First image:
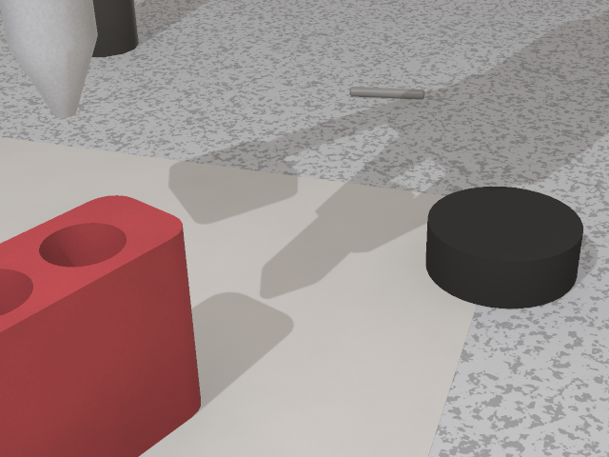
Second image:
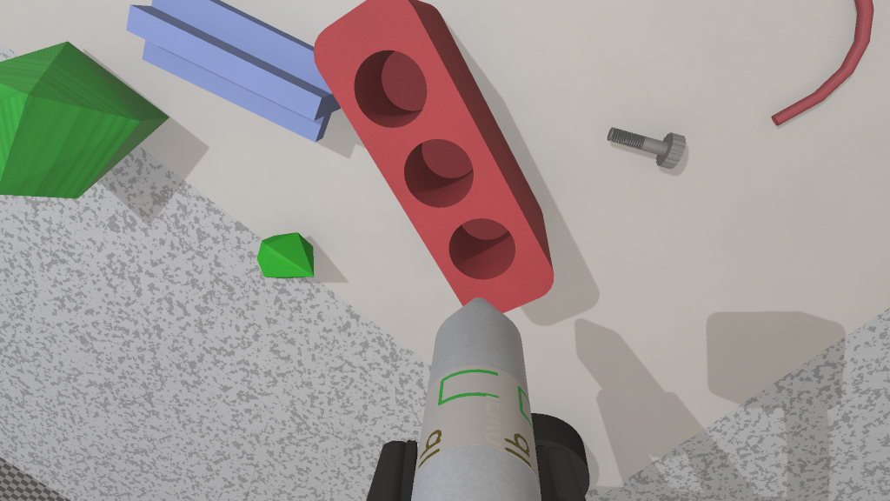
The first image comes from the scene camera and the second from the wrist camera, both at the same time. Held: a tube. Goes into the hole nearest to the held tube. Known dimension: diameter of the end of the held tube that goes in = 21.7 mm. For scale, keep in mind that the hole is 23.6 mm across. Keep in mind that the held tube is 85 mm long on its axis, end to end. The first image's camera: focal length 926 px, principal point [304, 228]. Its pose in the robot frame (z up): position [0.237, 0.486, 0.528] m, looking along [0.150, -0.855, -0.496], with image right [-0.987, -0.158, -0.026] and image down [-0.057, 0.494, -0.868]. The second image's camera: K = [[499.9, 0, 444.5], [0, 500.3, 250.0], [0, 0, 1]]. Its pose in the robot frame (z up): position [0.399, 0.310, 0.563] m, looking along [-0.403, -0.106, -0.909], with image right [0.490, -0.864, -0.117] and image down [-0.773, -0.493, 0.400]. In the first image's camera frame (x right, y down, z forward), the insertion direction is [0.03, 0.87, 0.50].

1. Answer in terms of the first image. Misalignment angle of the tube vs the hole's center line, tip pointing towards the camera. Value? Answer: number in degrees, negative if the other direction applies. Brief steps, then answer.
If it were straight, the tube would be seen about 68° from end-on
It's seen about 71° from end-on
Its tail end leans 71 - 68 = 3° away from the camera, so its tip points towards the camera
Final answer: 3

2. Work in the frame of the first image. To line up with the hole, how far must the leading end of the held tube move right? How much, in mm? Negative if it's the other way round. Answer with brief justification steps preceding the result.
Tip at [65, 114], hole at [83, 244]
Gap along the axis ≈ 37.6 mm
Pushed straight in, it lands at [86, 241]
Its miss has a component of 3.6 px right
Scale that way ≈ 3.74 px/mm
Offset = 3.6 / 3.74 = 1.0 mm
Final answer: -1.0

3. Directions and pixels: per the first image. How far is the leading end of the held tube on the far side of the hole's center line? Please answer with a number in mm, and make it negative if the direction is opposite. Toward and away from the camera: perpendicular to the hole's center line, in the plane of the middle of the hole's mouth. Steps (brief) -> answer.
The first image: tip at [65, 114], hole at [83, 244]
The second image: tip at [478, 305], hole at [481, 249]
Let g be the gap along the axis, d the offset away from the first image's camera, and s the offset to the right in the first image
s ≈ 1.0 mm
In the first image it looks 33.3 mm out along the axis: 0.87 g + 0.49 d = 33.3
In the second image it looks 1.1 mm across the axis (right is positive): 1.0 d + 0.01 s = 1.1
Solving: g = 37.7 mm, d = 1.1 mm
Final answer: 1.1
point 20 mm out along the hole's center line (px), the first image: [72, 178]
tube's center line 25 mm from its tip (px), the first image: [49, 17]
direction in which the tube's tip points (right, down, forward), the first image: [0.04, 0.89, 0.46]
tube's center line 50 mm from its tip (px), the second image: [477, 435]
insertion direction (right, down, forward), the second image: [0.12, -0.40, 0.91]
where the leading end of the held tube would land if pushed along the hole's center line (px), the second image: [484, 252]
